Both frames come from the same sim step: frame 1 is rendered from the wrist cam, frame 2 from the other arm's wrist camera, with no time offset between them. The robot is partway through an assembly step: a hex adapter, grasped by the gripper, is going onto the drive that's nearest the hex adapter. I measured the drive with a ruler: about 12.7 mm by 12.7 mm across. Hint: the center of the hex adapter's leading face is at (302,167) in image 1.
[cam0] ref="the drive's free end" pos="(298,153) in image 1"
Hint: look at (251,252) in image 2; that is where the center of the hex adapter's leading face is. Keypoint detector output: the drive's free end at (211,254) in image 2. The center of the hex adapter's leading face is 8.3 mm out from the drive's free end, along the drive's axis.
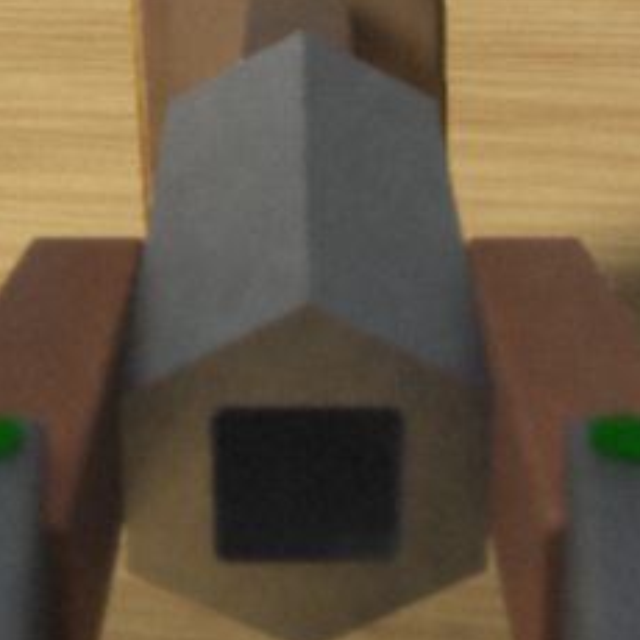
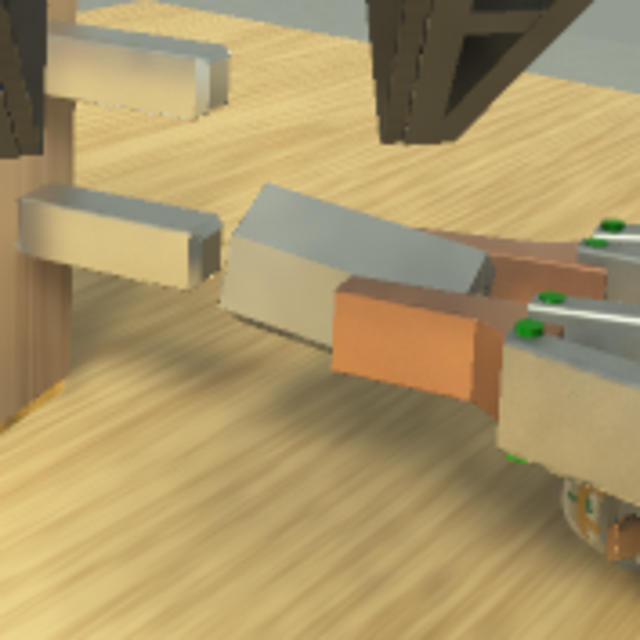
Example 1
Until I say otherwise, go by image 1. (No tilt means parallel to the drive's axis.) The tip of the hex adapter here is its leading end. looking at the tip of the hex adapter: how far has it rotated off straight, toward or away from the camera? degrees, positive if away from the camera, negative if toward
-7°
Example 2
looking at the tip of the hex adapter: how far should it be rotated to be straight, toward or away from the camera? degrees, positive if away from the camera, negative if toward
+7°
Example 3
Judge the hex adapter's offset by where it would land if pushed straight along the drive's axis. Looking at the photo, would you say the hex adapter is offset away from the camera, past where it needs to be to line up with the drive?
No
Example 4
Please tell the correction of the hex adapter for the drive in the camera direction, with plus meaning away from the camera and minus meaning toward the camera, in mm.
+1.9 mm
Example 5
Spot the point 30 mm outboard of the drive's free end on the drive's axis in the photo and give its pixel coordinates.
(297,289)
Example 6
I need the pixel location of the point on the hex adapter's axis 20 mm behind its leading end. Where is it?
(304,285)
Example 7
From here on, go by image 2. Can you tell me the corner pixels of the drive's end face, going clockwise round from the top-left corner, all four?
(200,236), (224,221), (222,271), (198,288)
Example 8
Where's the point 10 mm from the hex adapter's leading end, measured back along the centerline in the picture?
(299,268)
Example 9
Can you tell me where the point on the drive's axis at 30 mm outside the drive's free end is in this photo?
(356,284)
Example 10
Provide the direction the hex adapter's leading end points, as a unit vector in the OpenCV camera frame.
[-0.89, -0.27, 0.36]
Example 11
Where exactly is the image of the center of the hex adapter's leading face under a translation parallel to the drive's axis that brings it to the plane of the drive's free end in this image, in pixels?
(213,244)
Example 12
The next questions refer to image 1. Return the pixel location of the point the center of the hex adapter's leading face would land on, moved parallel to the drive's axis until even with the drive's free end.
(302,136)
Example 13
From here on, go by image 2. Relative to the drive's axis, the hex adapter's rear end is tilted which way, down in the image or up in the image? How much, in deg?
7 deg down
